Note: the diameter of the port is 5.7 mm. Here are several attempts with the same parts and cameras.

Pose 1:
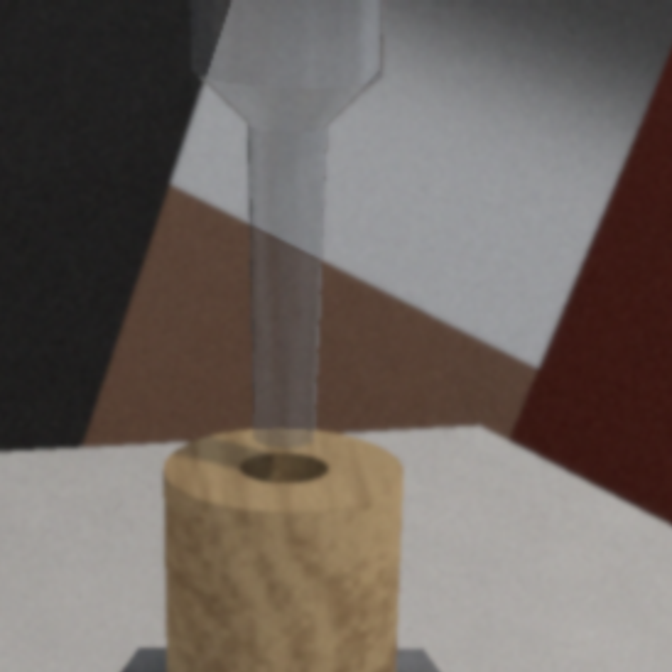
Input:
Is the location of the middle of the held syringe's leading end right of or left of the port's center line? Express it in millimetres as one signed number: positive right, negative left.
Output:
0.0
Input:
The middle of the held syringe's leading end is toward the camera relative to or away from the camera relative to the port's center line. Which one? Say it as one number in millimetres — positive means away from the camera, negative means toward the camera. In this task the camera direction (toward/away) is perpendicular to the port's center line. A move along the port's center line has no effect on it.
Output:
0.0
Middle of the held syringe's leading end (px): (284, 438)
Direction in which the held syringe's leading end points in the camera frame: [-0.03, 0.90, 0.44]
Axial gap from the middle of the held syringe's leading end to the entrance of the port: 2.0 mm

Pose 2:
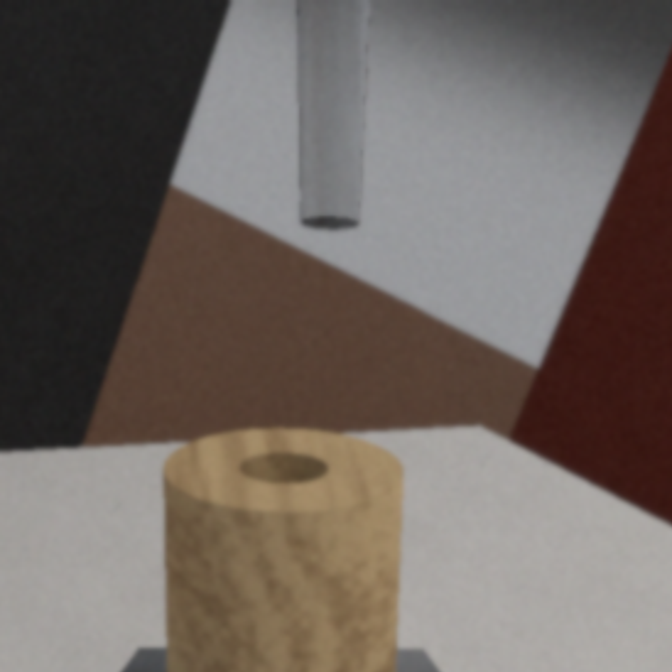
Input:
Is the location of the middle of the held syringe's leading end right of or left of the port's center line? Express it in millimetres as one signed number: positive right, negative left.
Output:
2.7
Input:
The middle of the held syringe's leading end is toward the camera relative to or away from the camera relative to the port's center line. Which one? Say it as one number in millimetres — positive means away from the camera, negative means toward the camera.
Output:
6.2
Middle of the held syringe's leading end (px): (330, 223)
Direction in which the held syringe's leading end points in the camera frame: [-0.02, 0.90, 0.44]
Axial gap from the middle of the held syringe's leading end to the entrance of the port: 14.2 mm

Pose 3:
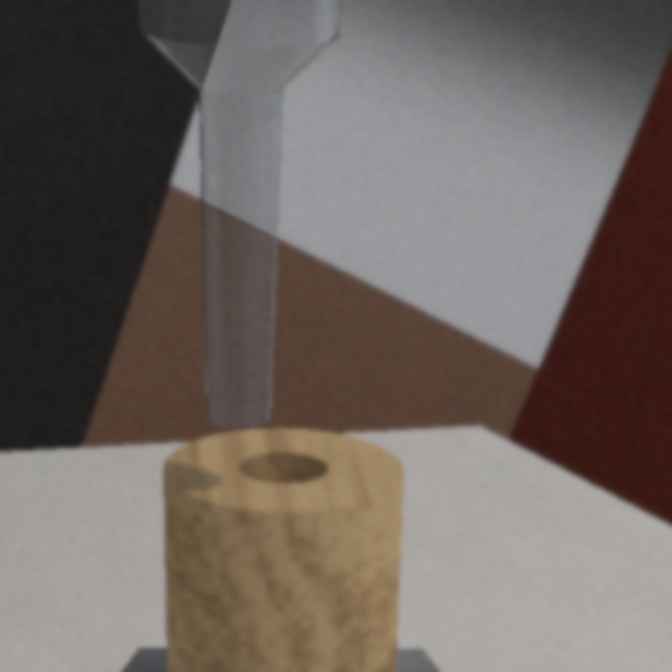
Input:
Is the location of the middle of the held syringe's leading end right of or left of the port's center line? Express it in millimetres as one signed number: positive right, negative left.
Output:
-2.8
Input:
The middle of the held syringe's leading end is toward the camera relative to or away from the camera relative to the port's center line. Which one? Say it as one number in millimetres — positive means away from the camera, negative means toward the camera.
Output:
-4.4
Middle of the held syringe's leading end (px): (238, 417)
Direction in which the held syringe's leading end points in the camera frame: [-0.03, 0.90, 0.44]
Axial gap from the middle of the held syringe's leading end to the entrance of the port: 4.8 mm

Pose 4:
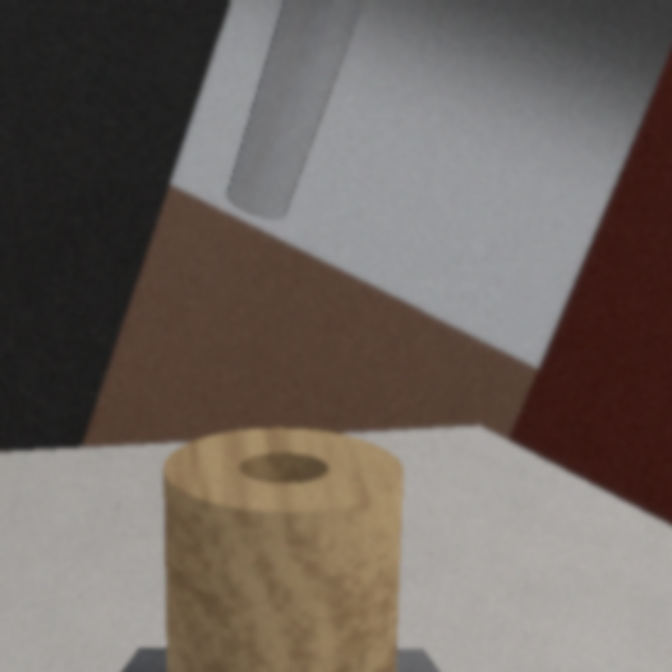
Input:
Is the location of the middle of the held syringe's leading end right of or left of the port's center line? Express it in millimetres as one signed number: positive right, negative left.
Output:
-1.8
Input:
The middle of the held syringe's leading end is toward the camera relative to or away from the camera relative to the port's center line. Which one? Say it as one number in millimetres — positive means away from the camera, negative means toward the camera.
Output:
1.4
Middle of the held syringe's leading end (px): (256, 204)
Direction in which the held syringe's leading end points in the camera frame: [-0.33, 0.77, 0.54]
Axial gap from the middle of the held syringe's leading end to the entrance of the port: 16.3 mm

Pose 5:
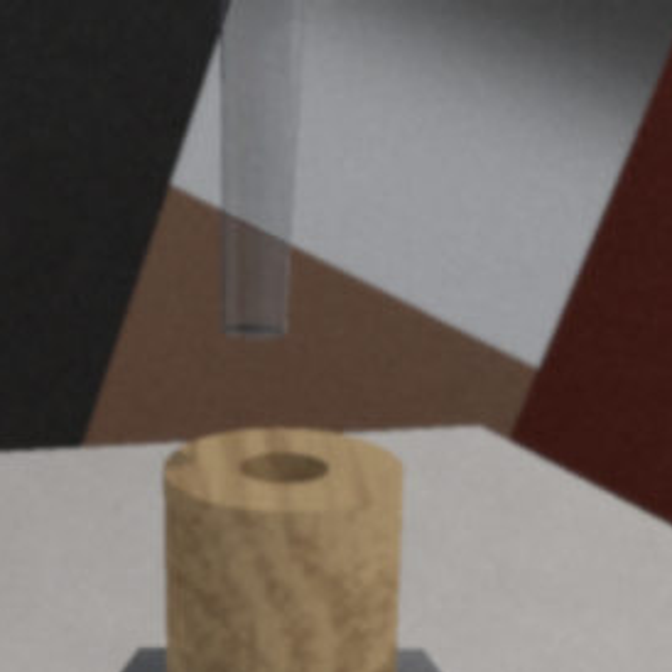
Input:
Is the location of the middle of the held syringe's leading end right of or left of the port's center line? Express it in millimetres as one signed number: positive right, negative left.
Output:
-1.9
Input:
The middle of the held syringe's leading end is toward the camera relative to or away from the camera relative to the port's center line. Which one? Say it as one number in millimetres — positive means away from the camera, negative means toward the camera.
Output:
-2.6
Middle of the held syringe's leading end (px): (254, 331)
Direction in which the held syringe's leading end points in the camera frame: [-0.05, 0.91, 0.41]
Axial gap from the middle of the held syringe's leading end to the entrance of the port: 9.6 mm

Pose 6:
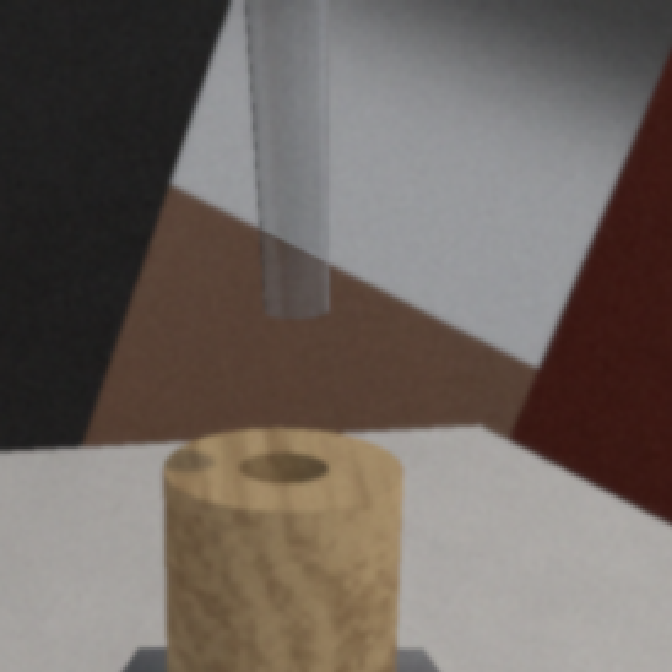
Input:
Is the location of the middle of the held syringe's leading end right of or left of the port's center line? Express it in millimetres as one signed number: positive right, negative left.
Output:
0.7
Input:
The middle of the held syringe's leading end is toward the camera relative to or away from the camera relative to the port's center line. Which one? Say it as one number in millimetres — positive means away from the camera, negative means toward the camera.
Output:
-3.7
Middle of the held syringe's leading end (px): (296, 310)
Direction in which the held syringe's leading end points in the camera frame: [0.02, 0.90, 0.43]
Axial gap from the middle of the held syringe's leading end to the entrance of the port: 11.2 mm

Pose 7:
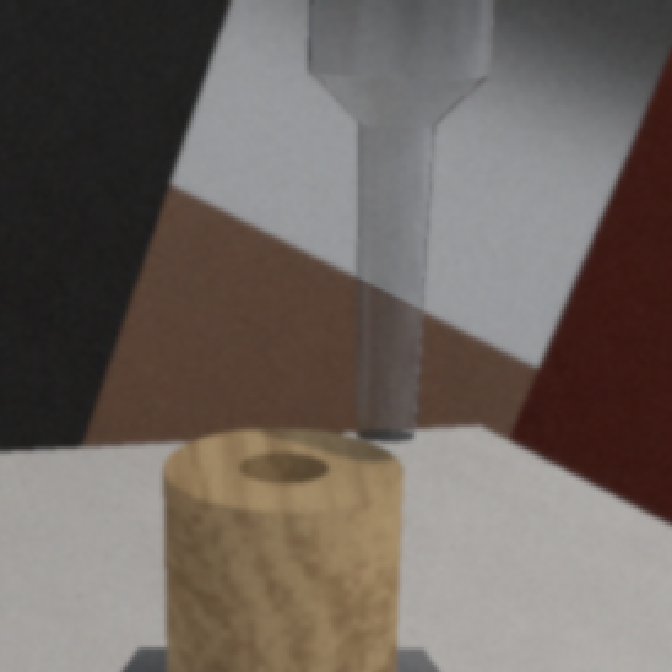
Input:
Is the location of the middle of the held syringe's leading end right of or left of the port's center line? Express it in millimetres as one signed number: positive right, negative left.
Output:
6.4
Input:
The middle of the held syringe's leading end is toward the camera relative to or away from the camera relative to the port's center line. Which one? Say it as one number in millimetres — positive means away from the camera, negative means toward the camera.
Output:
2.8
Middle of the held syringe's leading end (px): (385, 435)
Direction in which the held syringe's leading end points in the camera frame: [-0.03, 0.94, 0.34]
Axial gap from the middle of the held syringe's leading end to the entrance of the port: 1.3 mm
